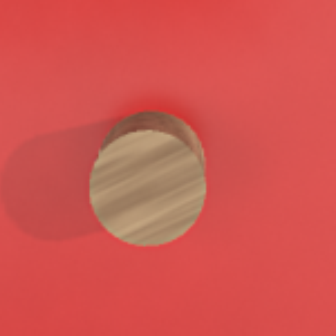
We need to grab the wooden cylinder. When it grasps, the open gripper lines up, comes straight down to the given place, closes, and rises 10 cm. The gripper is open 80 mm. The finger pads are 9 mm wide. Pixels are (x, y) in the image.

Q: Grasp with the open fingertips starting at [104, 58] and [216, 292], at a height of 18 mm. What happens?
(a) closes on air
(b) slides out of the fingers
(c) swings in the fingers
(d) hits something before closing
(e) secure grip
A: e
